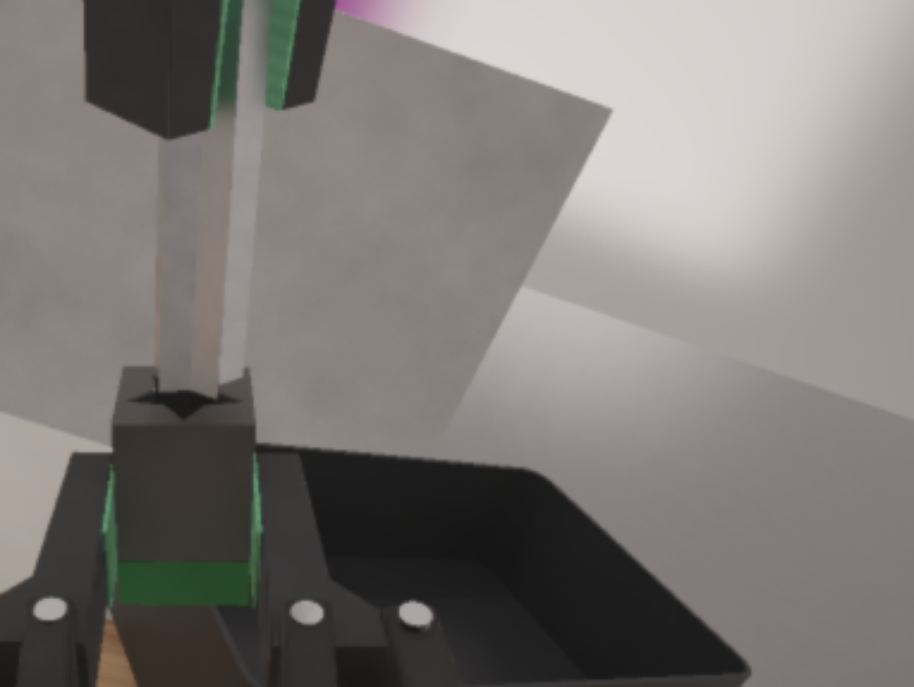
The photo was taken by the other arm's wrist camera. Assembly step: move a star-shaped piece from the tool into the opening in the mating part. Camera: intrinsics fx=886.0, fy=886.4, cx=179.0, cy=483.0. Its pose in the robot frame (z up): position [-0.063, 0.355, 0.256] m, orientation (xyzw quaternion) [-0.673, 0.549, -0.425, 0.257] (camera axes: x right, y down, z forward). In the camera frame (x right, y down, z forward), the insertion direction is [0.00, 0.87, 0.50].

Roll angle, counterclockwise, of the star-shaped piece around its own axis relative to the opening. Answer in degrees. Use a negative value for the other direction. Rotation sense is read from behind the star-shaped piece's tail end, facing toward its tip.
26
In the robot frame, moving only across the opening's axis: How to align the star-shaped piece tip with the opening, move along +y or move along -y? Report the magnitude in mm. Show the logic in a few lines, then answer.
Move right ≈ -1.8 mm, along [0.03, -0.96, 0.29]
Move farther from the camera ≈ 4.6 mm, along [1.00, 0.02, -0.03]
y: -1.8 × -0.96 + 4.6 × 0.02 = 1.8 mm
Answer: +y, 1.8 mm
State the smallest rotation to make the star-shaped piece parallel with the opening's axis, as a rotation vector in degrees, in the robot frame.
[-2, 4, -1]
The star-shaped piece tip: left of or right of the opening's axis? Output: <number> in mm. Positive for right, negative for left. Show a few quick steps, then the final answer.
Tip at (195, 377), opening at (184, 393)
Gap along the axis ≈ 5.0 mm
Pushed straight in, it lands at (195, 404)
Its miss has a component of 10.2 px right
Scale that way ≈ 5.66 px/mm
Offset = 10.2 / 5.66 = 1.8 mm
Answer: 1.8
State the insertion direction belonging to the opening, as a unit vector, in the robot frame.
[-0.03, -0.30, -0.96]
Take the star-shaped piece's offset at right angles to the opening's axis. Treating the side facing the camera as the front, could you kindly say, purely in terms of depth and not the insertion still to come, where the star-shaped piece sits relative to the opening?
In front of it
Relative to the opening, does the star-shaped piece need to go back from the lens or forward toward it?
Back from the lens, 4.6 mm.
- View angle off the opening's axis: 66°
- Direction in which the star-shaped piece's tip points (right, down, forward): [-0.03, 0.83, 0.55]
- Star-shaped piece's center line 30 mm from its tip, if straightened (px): (196, 198)
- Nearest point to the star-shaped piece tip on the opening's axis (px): (184, 367)
